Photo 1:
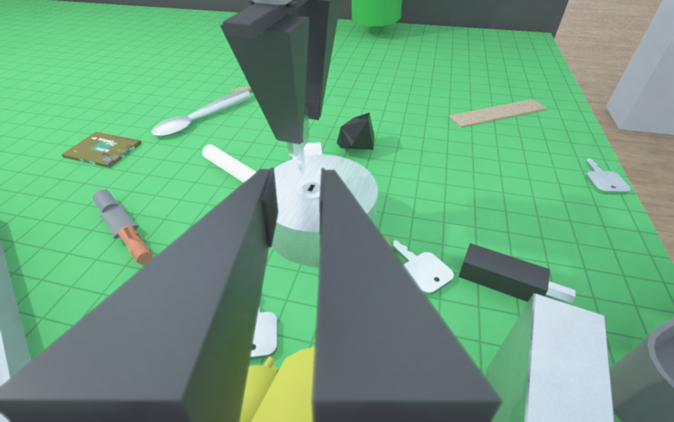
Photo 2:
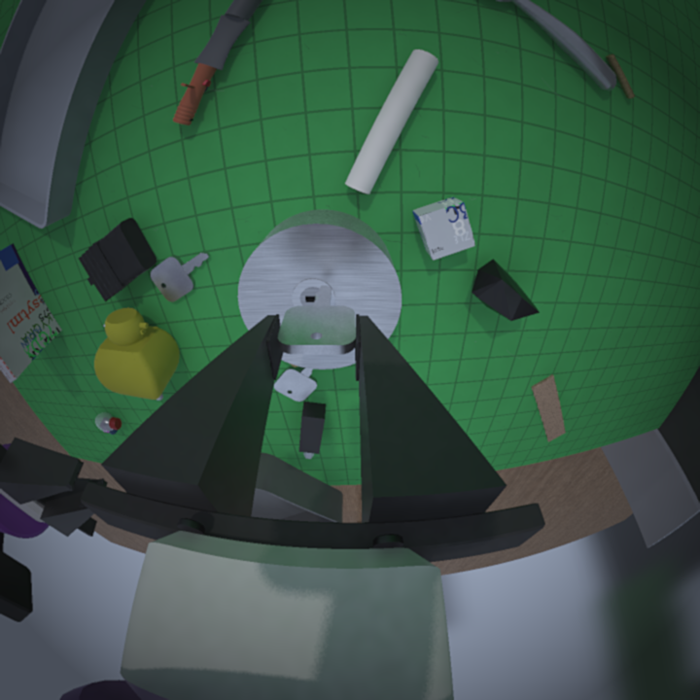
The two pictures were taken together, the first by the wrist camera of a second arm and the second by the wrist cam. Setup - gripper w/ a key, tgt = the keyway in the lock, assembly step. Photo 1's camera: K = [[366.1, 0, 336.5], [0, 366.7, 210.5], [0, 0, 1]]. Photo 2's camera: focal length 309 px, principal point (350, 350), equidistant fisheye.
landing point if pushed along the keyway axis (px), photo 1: (302, 180)
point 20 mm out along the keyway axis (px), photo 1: (309, 164)
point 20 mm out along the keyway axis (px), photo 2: (308, 320)
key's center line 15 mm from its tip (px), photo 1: (300, 155)
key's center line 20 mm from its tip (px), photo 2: (320, 309)
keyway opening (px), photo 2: (313, 299)
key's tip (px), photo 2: (323, 288)
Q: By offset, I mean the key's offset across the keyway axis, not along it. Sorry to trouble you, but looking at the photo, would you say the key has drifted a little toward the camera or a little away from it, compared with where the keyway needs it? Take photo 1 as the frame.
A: away
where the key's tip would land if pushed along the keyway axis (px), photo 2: (324, 282)
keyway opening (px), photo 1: (311, 187)
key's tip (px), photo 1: (302, 173)
